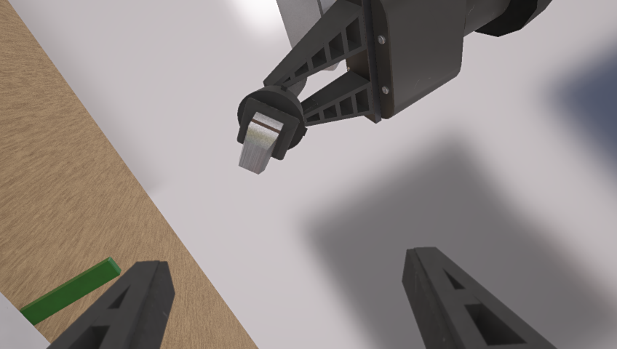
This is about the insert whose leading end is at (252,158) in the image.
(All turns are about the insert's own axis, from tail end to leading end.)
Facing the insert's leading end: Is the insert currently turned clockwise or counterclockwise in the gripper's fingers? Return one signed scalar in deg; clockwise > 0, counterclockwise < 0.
30
